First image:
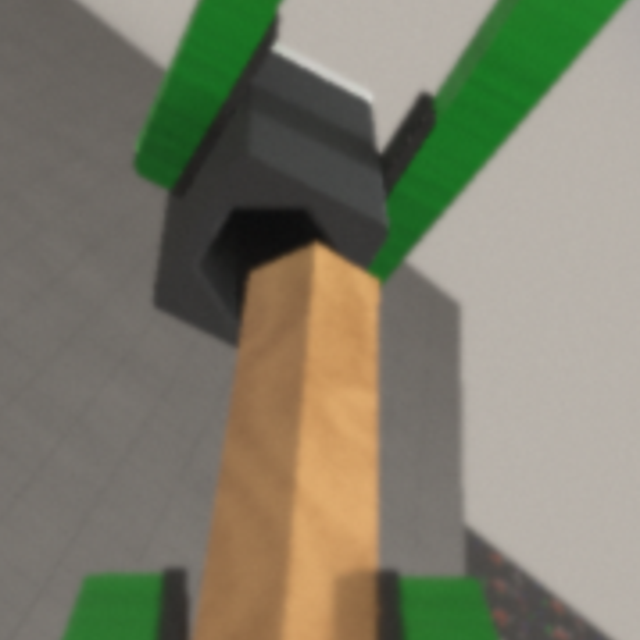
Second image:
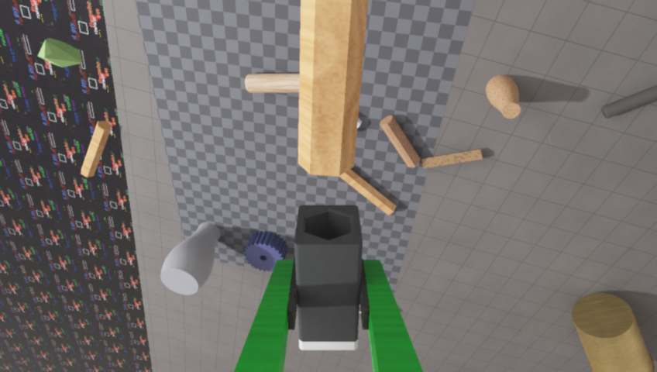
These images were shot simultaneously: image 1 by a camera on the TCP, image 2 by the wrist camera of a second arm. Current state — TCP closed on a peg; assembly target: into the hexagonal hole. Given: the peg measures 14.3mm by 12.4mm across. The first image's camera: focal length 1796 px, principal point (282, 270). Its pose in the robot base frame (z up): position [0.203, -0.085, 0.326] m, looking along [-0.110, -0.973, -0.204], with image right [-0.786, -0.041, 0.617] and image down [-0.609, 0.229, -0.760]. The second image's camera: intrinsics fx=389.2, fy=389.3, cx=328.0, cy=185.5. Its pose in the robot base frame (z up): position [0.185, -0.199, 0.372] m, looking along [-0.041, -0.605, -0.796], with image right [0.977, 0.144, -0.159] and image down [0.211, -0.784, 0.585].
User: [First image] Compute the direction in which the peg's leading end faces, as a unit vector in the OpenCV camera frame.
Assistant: [0.05, -0.43, 0.90]

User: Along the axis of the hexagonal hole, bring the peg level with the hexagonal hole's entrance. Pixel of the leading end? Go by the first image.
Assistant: (309, 214)

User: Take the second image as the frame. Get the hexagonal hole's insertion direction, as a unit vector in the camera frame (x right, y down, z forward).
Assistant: [0.00, 0.89, 0.46]

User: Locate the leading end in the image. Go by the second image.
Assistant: (325, 166)

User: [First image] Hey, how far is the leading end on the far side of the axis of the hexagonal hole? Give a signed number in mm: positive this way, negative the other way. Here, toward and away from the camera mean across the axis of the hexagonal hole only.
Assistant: -6.4

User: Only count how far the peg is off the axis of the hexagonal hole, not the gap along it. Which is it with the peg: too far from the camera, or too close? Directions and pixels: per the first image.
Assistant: Too close to the camera, 6.4 mm.

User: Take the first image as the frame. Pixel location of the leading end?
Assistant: (312, 308)

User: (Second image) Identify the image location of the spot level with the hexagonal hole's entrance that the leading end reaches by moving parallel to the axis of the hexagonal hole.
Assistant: (326, 238)

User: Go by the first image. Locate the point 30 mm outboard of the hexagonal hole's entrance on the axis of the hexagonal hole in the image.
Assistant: (267, 403)

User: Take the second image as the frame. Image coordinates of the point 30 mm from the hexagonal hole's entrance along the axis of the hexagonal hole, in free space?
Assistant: (328, 127)

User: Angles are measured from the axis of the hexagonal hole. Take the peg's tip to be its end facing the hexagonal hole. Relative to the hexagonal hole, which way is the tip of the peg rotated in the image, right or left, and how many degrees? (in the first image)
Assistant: Right, 3 degrees

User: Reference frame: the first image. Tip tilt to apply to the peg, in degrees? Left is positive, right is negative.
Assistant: +3°

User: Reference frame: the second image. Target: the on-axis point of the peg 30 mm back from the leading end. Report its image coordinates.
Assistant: (332, 42)

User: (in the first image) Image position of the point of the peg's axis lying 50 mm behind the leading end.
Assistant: (288, 613)

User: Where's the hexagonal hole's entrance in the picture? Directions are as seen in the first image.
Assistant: (269, 267)

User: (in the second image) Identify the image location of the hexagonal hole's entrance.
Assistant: (328, 223)

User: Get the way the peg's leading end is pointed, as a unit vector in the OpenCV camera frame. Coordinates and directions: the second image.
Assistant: [-0.05, 0.89, 0.45]
